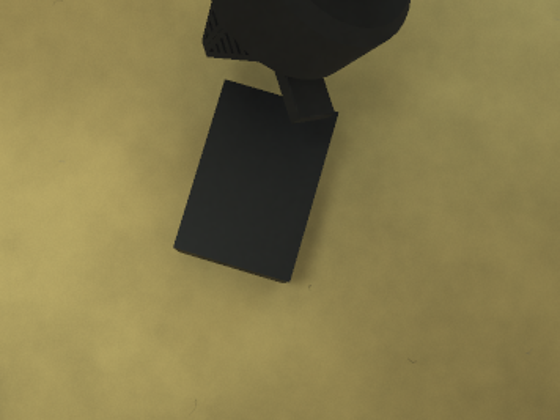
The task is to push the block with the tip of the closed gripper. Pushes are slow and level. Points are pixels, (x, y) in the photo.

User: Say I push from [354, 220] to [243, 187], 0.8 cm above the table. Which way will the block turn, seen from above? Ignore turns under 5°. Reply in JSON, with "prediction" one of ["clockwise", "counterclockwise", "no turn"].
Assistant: {"prediction": "no turn"}
